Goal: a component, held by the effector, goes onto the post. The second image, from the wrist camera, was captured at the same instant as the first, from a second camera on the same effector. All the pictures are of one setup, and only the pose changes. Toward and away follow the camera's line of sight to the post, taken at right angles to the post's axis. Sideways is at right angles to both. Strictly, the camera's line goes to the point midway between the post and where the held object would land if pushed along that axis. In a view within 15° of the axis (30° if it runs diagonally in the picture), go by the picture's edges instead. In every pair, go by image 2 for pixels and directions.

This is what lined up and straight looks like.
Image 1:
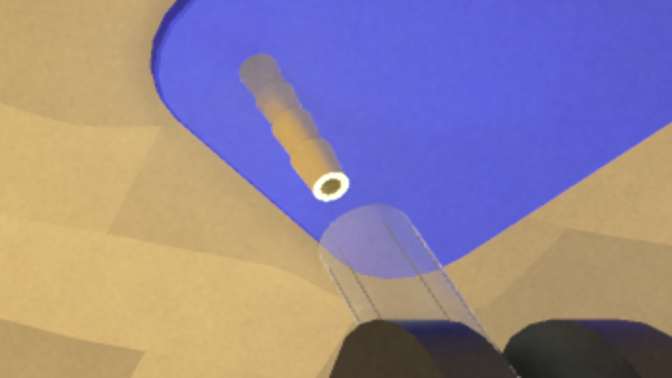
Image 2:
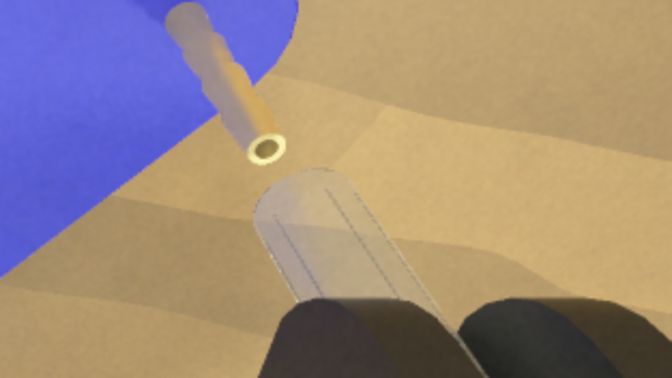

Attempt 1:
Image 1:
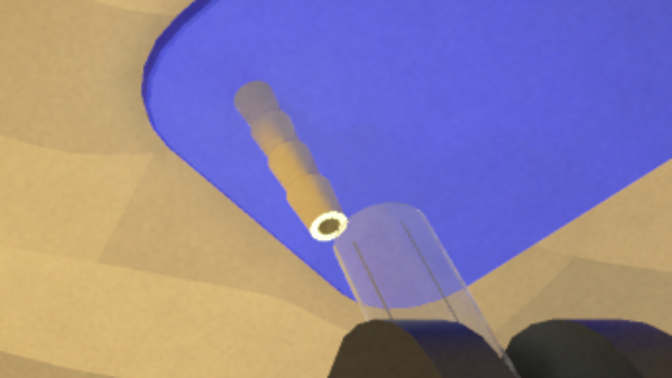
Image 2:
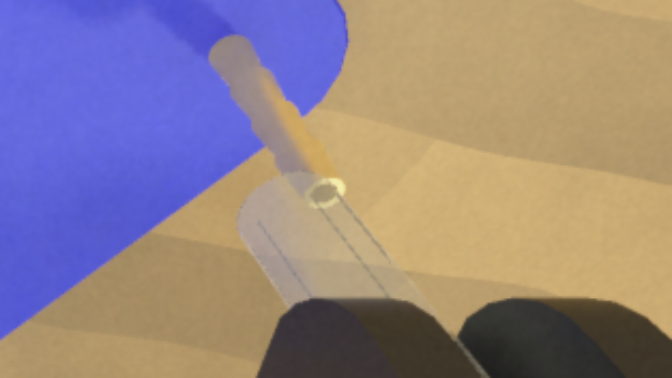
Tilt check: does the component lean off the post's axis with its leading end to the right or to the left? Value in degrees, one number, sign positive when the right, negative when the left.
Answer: -3
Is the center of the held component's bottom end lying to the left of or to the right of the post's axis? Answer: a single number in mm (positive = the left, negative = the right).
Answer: +3
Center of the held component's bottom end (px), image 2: (284, 209)
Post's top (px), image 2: (324, 193)
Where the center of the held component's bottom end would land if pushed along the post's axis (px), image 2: (276, 196)
